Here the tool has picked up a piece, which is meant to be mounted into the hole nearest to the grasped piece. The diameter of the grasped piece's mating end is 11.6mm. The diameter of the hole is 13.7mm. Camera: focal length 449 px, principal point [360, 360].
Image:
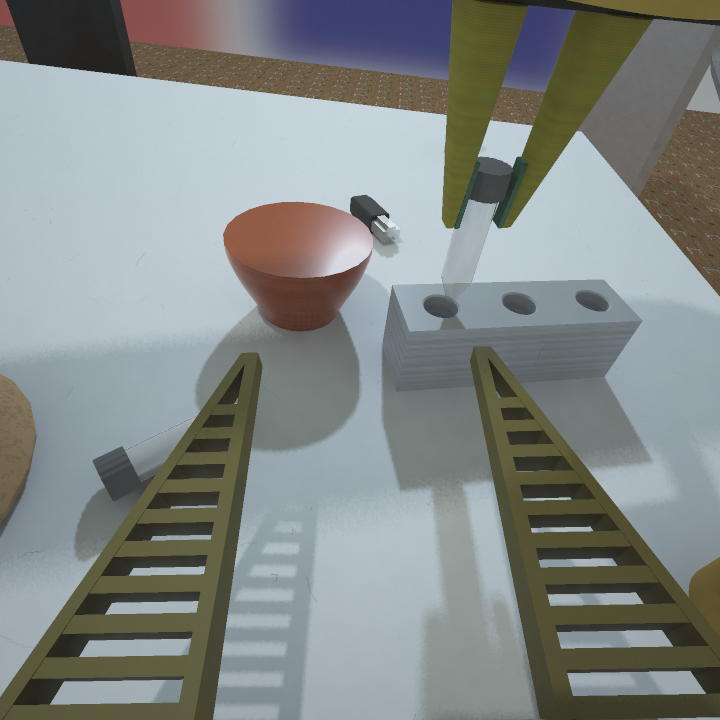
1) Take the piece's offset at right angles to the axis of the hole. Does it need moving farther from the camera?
No.
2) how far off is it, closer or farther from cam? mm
farther, 1 mm
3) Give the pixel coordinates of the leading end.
[449, 300]
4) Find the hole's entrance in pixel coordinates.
[441, 305]
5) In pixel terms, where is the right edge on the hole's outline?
[458, 310]
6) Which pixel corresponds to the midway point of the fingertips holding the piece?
[475, 224]
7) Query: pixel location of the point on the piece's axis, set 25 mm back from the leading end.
[466, 243]
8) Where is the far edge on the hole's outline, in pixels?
[443, 296]
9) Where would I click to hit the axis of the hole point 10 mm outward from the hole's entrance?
[446, 284]
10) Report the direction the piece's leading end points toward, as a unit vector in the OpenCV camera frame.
[-0.10, 0.71, 0.70]
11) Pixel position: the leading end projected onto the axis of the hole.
[442, 300]
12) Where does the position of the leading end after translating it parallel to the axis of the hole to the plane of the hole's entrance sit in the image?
[448, 305]
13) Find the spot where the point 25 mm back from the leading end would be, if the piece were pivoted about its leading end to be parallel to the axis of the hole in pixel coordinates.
[466, 243]
